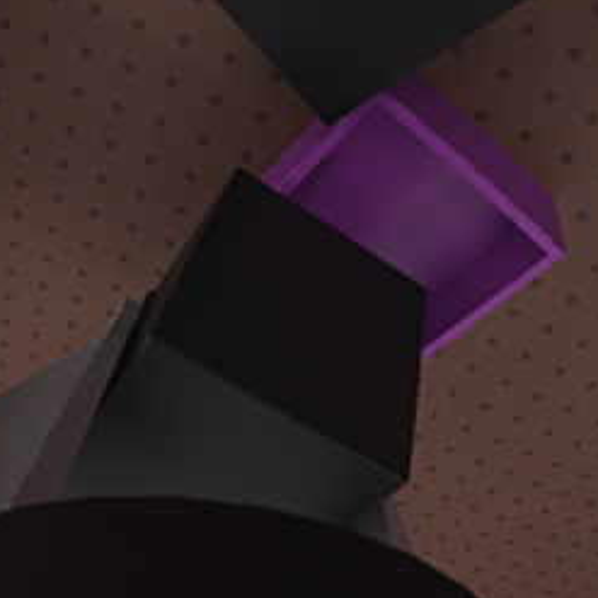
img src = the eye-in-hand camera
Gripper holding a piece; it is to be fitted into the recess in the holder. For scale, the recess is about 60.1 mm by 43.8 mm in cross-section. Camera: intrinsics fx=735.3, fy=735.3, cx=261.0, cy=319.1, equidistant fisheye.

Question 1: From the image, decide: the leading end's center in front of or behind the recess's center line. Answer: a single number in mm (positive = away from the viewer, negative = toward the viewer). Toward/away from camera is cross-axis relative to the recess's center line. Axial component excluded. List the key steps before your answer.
Leading end at (256, 321), recess at (360, 276)
Gap along the axis ≈ 6.5 mm
Pushed straight in, it lands at (263, 301)
Its miss has a component of 51.2 px away from the viewer
Scale that way ≈ 3.85 px/mm
Offset = 51.2 / 3.85 = 13.3 mm
Final answer: 13.3
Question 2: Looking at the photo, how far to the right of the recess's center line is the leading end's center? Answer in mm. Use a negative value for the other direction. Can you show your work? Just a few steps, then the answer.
Leading end at (256, 321), recess at (360, 276)
Gap along the axis ≈ 6.5 mm
Pushed straight in, it lands at (263, 301)
Its miss has a component of 86.3 px to the left
Scale that way ≈ 4.92 px/mm
Offset = 86.3 / 4.92 = 17.5 mm
Final answer: -17.5
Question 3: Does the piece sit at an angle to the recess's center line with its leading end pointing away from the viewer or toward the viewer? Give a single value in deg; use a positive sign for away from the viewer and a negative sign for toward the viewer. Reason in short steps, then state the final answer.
If it were straight, the piece would be seen about 42° from end-on
It's seen about 42° from end-on
Its tail end leans 42 - 42 = 0°
Final answer: 0
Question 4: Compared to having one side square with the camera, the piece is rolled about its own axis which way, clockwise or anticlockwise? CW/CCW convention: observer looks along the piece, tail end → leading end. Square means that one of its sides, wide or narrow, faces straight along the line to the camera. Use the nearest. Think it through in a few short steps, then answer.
Across its leading end, its midline runs from (169, 268) to (340, 372)
Square to the camera, that would run from (160, 287) to (352, 355)
So it's rolled about 16° clockwise
Final answer: Clockwise
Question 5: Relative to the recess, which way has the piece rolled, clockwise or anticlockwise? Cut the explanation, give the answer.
Anticlockwise
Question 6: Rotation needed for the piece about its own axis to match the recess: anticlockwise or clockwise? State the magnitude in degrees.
6 degrees clockwise
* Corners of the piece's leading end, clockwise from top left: (238, 164), (427, 288), (270, 438), (116, 349)
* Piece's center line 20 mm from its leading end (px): (232, 390)
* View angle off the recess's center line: 37 degrees
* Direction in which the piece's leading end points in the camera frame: [0.22, -0.63, 0.74]
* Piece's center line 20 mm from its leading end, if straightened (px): (232, 390)
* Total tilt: 0 degrees
